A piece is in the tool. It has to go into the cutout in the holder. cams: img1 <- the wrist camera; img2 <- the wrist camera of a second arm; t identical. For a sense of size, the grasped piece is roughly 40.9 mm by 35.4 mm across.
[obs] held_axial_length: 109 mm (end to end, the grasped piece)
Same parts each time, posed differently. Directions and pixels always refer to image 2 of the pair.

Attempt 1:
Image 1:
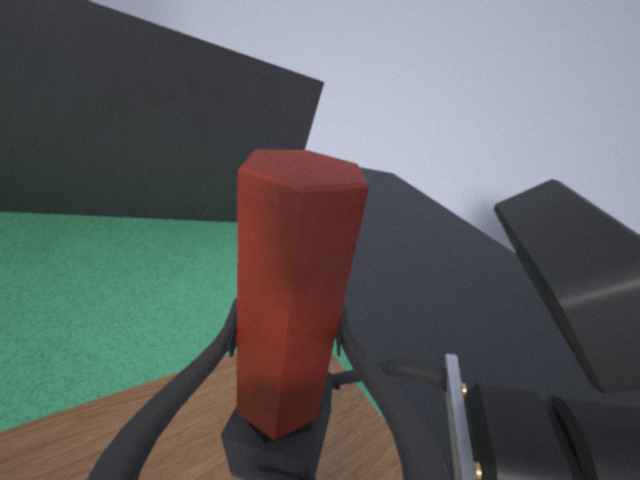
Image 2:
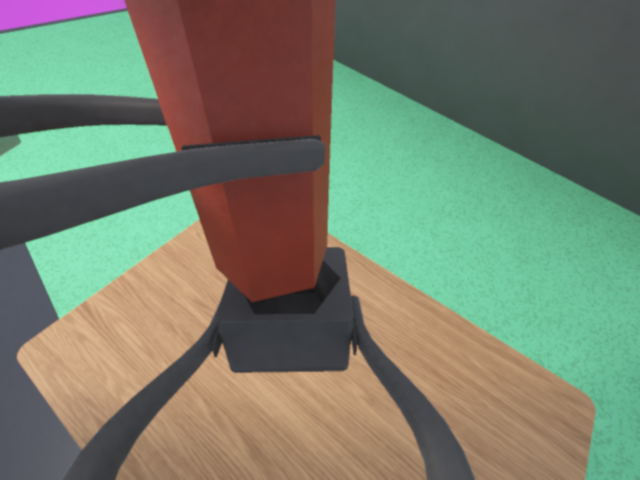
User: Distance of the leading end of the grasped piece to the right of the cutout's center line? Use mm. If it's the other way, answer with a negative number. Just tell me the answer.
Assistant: -4.5
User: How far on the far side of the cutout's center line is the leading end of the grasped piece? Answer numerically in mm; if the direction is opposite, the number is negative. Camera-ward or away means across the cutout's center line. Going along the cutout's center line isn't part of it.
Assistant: -0.7
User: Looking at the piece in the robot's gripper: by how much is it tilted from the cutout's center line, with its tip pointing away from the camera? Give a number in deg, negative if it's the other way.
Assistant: +8
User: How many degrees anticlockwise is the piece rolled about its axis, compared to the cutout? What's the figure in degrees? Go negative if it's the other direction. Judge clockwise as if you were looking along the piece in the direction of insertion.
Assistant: +16

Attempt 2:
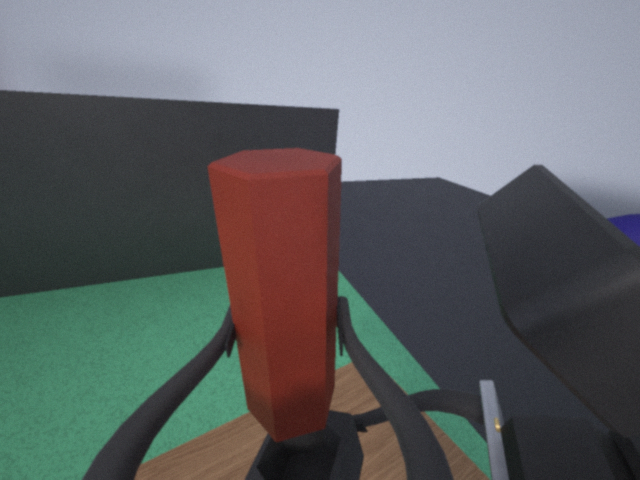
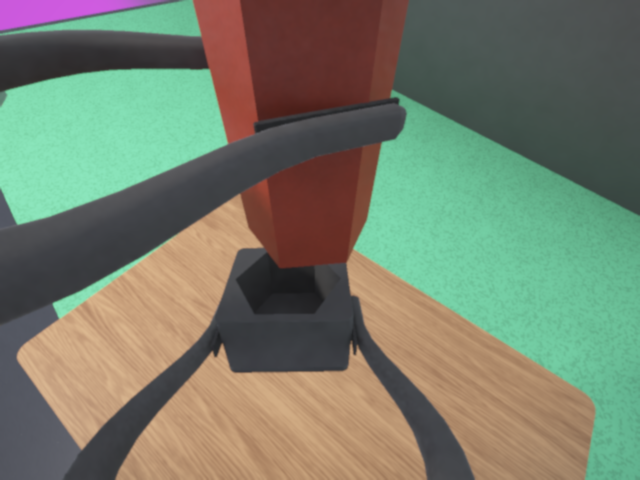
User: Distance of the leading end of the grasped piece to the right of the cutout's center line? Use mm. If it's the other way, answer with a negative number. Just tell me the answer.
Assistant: +8.6
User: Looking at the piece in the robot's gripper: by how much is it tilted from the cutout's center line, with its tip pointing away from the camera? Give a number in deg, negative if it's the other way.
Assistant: +15
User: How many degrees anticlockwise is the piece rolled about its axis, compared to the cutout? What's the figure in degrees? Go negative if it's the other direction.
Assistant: +5

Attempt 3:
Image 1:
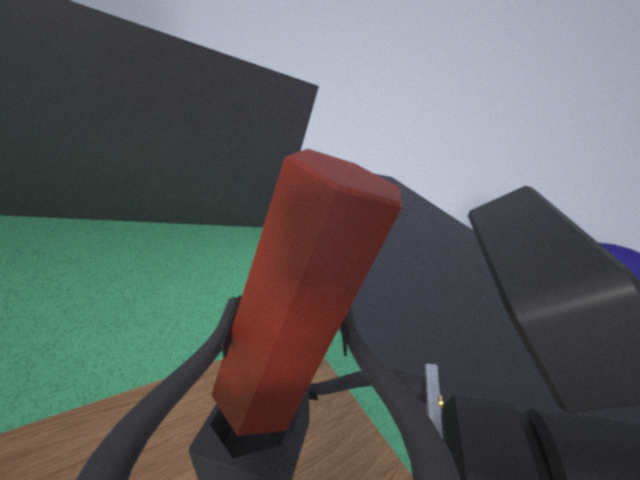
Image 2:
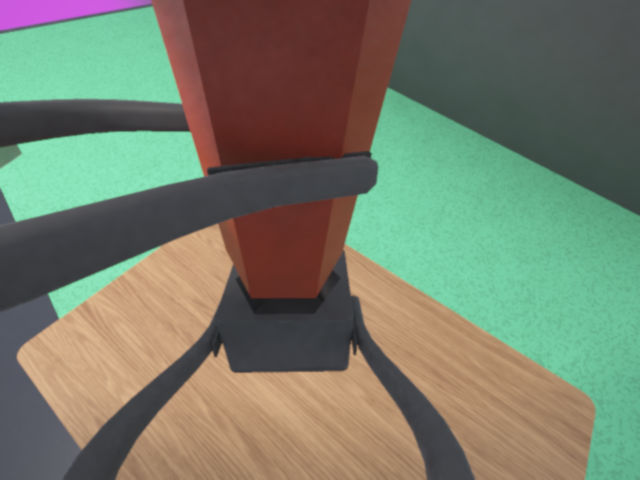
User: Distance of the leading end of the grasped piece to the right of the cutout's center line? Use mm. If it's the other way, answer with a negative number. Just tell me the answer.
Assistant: -0.3
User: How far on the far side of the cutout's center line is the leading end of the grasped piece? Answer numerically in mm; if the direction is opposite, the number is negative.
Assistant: -2.8
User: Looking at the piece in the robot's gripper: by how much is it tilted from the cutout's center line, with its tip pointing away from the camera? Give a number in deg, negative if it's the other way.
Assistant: +20
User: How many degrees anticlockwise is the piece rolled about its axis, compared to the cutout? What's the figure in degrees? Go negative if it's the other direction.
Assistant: +2

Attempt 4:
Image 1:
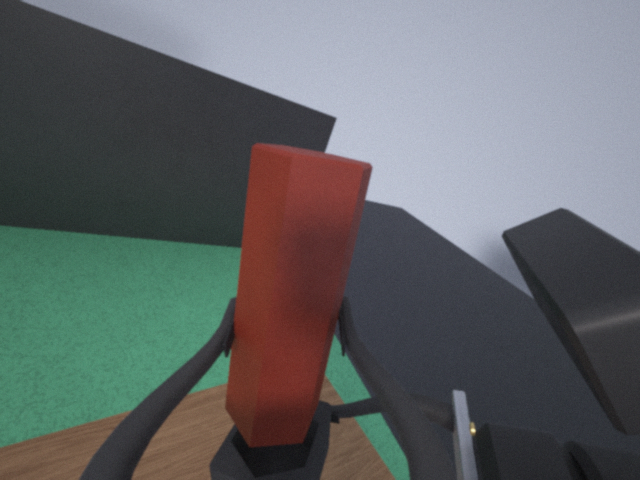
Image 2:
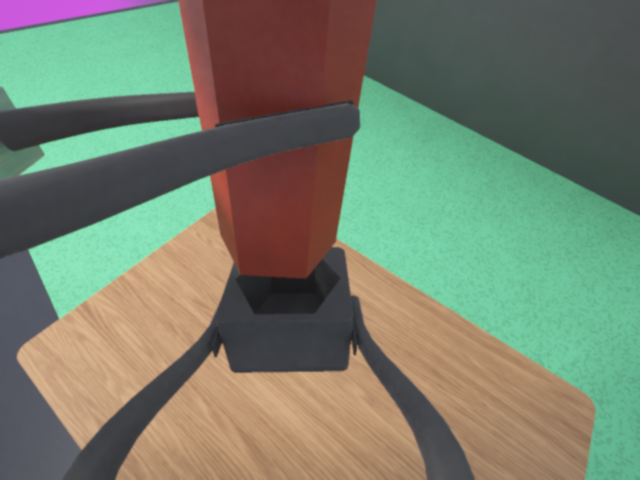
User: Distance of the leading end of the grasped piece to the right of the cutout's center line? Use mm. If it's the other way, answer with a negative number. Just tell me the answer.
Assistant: -2.2
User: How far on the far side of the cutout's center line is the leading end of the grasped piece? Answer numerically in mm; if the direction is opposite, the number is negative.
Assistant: +0.4
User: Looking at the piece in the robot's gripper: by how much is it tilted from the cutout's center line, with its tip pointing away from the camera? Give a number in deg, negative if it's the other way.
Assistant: +8
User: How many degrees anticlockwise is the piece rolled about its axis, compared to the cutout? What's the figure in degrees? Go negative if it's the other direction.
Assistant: 0

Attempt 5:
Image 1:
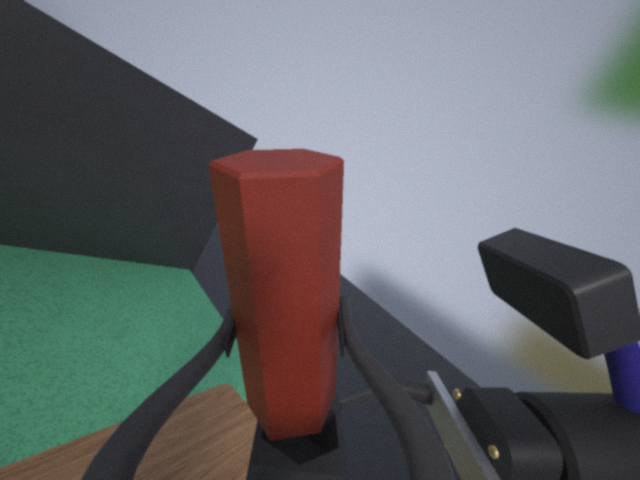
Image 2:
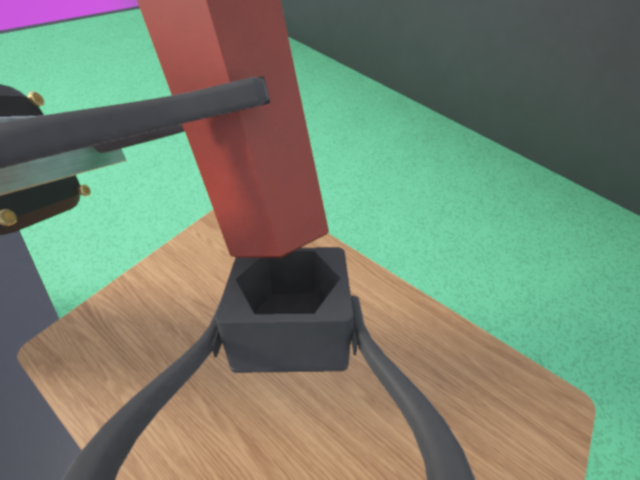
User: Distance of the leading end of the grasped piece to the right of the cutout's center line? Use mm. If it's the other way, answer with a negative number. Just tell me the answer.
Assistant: -1.5
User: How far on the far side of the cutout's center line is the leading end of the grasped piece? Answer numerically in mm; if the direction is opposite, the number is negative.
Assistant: +7.0
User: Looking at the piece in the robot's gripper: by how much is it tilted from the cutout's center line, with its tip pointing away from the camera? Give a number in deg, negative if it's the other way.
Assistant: -13
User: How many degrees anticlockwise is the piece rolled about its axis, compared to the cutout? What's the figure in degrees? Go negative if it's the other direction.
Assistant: -22
